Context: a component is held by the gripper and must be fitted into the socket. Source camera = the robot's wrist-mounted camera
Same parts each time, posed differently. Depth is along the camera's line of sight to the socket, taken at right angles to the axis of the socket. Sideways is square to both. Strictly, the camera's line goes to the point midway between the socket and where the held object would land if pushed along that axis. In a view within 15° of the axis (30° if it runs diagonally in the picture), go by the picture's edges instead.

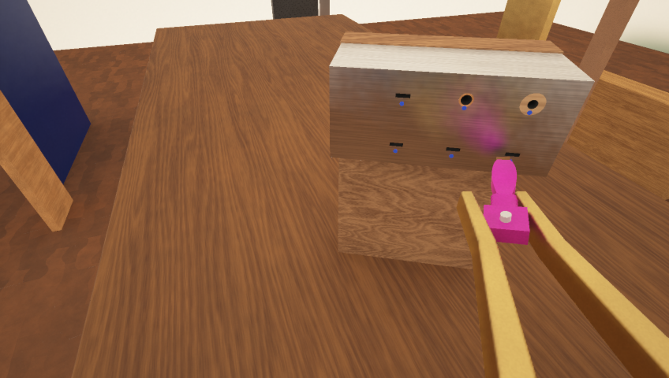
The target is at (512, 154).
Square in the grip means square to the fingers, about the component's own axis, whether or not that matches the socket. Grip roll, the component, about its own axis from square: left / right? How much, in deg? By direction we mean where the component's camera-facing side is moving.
13° left

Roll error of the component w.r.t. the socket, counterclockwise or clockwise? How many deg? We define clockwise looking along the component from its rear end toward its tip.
13° counterclockwise

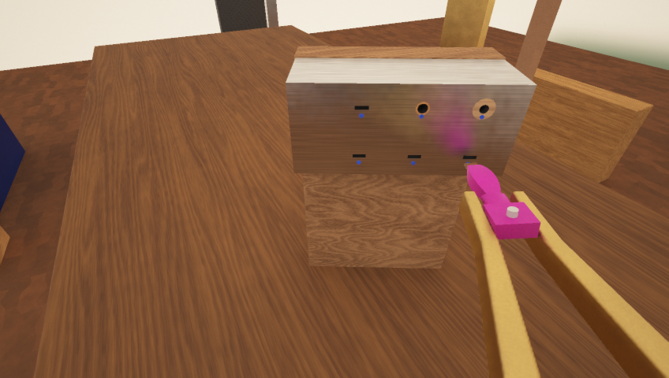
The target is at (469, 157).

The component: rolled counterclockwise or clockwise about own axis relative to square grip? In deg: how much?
6° counterclockwise

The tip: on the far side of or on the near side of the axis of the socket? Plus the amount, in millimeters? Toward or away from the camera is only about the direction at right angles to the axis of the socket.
2 mm to the far side

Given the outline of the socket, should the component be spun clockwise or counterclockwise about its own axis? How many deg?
7° clockwise

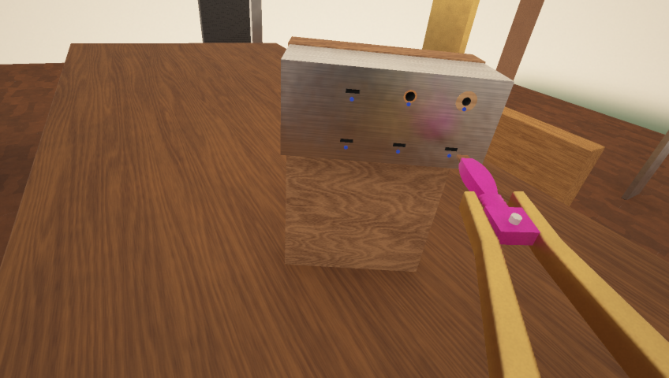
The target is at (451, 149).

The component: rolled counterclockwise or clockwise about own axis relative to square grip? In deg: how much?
5° clockwise

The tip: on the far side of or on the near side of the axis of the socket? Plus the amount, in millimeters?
1 mm to the near side

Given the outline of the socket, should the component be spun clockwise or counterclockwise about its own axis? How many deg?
0°

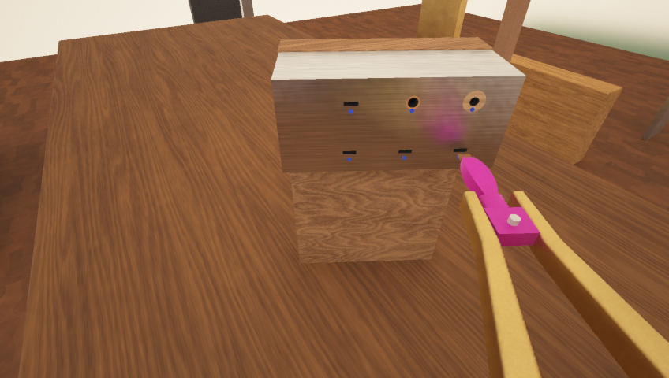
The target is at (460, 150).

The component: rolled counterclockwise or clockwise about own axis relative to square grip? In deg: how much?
0°

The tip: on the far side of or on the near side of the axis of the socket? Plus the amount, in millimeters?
0 mm

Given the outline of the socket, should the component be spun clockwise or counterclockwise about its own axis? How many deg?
0°

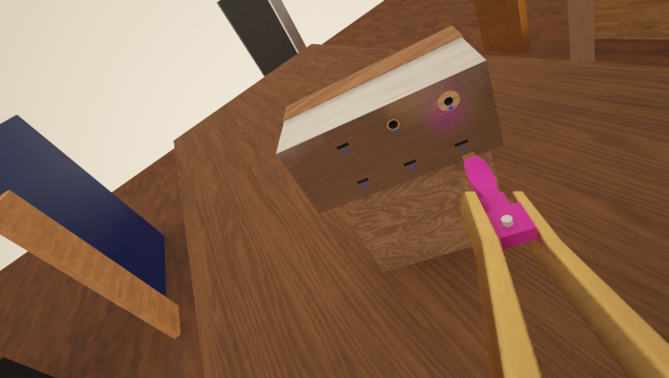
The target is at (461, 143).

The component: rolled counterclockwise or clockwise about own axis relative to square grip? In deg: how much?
27° counterclockwise

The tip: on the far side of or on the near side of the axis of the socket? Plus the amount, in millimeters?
0 mm

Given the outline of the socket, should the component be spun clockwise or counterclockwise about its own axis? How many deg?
0°

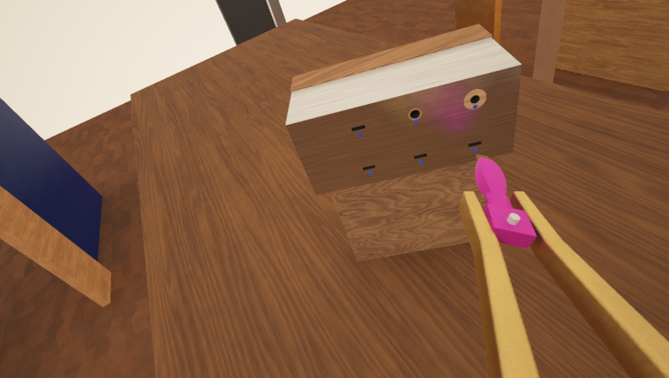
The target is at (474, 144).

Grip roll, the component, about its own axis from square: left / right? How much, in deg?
8° right

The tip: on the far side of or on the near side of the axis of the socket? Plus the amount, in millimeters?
0 mm

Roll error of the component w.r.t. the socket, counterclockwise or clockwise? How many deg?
23° clockwise

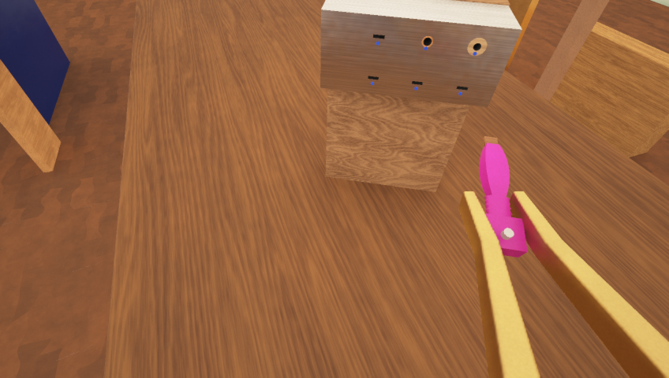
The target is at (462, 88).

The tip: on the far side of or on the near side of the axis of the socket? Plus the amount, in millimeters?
9 mm to the near side
